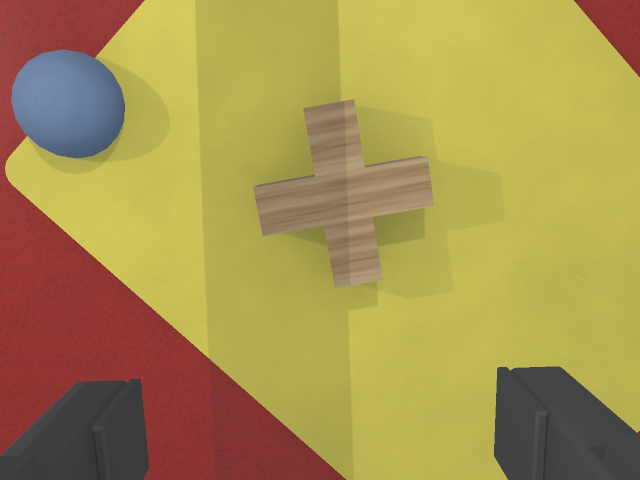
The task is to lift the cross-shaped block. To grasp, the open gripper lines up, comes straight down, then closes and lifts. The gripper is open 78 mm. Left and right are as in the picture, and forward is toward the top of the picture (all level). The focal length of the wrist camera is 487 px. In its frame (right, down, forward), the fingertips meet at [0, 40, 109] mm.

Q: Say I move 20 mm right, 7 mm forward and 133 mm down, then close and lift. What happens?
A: It's held firmly, and lifts cleanly.

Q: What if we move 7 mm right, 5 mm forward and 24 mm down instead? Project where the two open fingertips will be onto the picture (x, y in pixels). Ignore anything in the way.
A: [199, 357] and [487, 348]

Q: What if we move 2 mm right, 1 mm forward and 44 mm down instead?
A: [198, 343] and [448, 335]
